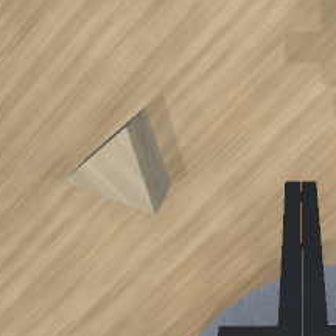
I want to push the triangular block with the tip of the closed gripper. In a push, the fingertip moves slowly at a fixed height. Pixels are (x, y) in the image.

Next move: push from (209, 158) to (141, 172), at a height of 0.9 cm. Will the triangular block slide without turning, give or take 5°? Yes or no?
No
